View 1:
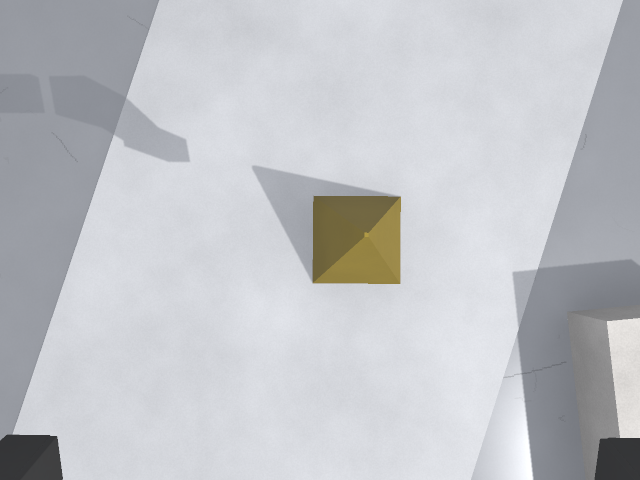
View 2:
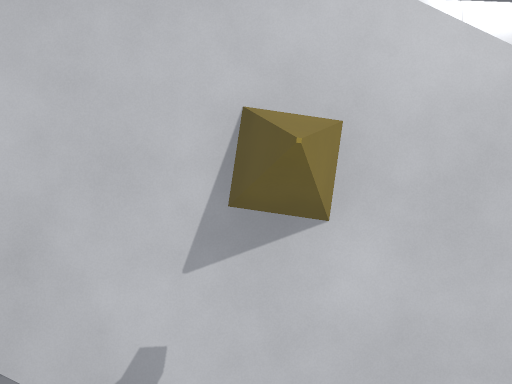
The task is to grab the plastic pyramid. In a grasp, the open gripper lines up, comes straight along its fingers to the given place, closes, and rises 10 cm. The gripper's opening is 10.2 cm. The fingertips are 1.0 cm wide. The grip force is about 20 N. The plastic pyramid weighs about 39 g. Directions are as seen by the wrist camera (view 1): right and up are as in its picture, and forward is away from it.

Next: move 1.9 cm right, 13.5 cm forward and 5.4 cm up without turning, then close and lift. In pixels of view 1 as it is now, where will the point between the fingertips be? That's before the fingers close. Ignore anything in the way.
(364, 211)

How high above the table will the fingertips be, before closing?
2.9 cm

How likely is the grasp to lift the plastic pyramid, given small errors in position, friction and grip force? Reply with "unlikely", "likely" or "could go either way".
likely

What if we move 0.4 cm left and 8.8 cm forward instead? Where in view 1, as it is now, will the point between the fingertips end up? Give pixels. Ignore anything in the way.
(312, 356)

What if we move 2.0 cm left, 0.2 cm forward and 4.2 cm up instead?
(223, 239)

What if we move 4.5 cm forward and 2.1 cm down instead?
(326, 468)

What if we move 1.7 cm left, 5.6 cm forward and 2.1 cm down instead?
(266, 450)
